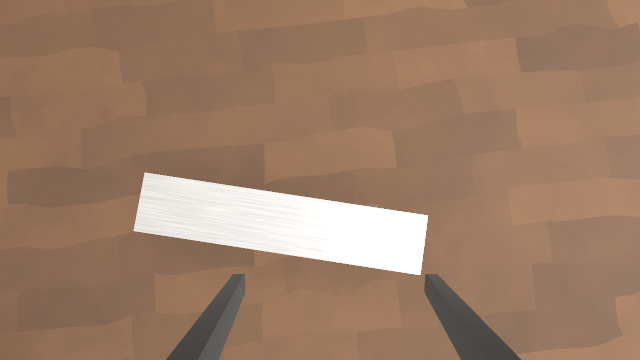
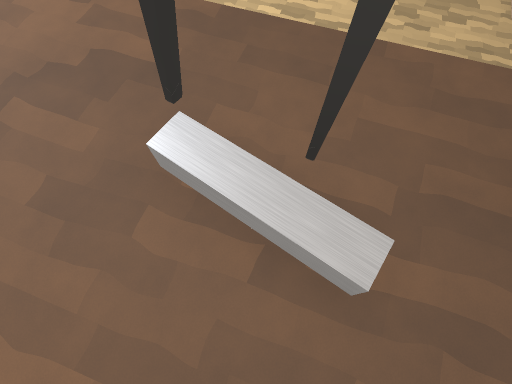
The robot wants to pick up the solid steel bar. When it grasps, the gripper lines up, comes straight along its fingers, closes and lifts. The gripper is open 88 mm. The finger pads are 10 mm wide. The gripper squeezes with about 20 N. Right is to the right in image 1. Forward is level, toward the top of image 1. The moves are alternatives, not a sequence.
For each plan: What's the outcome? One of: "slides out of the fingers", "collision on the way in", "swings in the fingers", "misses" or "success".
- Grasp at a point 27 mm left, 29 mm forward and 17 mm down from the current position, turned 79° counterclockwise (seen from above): success
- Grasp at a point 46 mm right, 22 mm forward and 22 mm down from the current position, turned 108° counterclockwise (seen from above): slides out of the fingers
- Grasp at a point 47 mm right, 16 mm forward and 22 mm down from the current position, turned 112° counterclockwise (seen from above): slides out of the fingers
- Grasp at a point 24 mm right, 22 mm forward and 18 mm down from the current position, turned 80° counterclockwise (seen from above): swings in the fingers
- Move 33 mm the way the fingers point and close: collision on the way in
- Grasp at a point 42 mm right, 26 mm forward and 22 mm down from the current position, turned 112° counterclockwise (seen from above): slides out of the fingers
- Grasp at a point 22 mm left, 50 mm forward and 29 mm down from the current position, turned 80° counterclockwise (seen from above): success
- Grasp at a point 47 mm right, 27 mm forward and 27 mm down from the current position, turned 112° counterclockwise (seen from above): slides out of the fingers
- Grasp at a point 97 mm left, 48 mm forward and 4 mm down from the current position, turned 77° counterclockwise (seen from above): misses
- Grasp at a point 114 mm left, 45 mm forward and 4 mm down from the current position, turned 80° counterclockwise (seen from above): misses
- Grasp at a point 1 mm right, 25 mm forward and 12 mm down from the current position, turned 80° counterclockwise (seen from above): swings in the fingers
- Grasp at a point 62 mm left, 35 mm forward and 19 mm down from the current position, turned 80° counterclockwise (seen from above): swings in the fingers
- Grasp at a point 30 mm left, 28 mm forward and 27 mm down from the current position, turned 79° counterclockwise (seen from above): success
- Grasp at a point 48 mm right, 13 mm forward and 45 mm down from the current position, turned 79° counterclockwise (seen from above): collision on the way in
